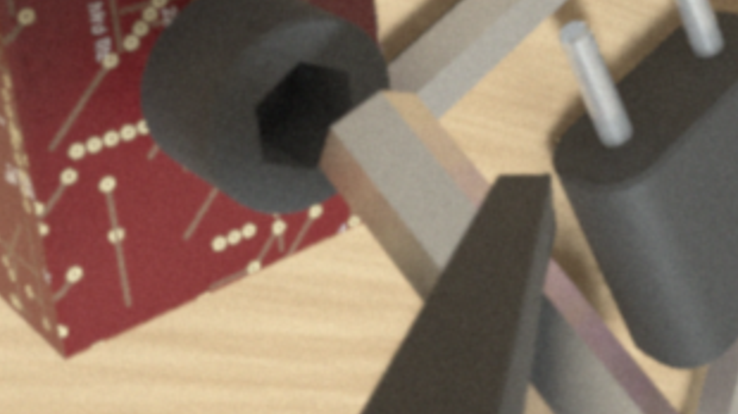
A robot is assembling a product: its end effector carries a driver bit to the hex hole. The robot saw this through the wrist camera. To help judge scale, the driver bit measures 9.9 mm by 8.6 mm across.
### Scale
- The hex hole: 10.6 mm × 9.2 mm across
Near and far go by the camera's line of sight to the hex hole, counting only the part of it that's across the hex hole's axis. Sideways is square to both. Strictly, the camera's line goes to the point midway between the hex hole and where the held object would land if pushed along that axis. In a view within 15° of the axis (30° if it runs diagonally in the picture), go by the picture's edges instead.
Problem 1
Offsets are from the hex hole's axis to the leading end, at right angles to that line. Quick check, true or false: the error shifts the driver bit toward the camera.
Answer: False
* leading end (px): [364, 124]

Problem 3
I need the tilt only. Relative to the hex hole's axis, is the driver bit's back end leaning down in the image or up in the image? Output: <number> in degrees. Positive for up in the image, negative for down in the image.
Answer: -20

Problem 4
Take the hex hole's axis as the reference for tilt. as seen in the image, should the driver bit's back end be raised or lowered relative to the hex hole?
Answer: it should be raised.

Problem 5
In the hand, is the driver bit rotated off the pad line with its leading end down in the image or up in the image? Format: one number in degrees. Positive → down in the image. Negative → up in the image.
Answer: -30
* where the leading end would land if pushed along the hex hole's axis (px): [327, 105]
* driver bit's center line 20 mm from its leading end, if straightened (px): [508, 200]
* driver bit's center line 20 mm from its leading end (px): [501, 298]
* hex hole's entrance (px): [306, 116]

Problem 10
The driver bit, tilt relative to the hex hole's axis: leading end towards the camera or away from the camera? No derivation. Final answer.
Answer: towards

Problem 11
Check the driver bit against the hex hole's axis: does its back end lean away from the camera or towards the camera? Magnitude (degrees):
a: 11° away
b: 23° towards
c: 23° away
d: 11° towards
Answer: c
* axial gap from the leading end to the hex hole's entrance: 5.9 mm

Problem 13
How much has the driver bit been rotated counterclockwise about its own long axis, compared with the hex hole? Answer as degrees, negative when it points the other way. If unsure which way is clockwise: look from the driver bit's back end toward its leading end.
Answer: -2
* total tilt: 30°
